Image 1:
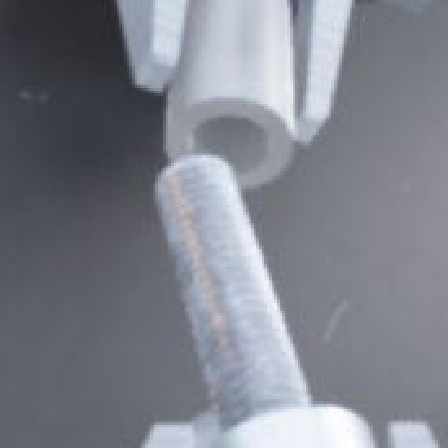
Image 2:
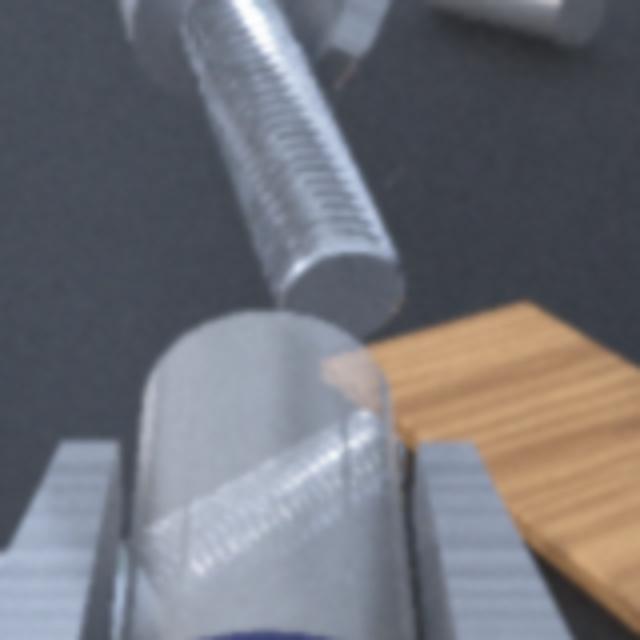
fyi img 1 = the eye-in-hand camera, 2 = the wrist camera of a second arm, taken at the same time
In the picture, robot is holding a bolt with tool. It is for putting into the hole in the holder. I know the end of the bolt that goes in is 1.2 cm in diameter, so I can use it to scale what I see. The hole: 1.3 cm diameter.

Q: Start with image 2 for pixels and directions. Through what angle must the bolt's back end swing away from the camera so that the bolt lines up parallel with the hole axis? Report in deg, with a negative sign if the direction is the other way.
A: 7
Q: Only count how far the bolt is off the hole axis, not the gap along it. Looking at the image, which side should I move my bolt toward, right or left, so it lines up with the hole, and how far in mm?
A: Left, 6.7 mm
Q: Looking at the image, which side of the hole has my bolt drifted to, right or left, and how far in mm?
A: Right, 6.7 mm
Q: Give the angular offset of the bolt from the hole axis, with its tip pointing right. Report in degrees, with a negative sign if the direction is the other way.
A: 12
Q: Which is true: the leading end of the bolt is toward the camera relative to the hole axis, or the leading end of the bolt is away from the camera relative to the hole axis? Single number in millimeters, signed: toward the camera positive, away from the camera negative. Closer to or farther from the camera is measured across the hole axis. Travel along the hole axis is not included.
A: 2.0
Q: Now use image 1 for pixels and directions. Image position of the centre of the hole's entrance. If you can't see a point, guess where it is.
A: (229, 145)
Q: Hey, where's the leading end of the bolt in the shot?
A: (194, 183)
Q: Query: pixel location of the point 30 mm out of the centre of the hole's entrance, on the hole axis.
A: (227, 295)
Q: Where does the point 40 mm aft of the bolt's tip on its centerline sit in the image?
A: (263, 409)
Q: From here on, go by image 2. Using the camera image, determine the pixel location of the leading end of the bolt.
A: (342, 299)
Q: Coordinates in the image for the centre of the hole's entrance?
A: (267, 412)
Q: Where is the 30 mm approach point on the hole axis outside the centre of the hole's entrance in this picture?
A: (267, 217)
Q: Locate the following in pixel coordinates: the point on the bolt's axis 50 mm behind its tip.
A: (228, 10)
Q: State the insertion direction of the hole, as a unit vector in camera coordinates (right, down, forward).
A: [0.00, 0.53, -0.85]
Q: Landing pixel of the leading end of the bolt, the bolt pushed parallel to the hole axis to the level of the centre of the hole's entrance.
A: (349, 390)
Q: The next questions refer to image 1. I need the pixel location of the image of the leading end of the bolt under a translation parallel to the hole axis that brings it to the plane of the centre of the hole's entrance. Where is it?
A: (196, 122)
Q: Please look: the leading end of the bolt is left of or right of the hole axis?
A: Left
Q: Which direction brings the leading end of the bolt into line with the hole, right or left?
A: Right
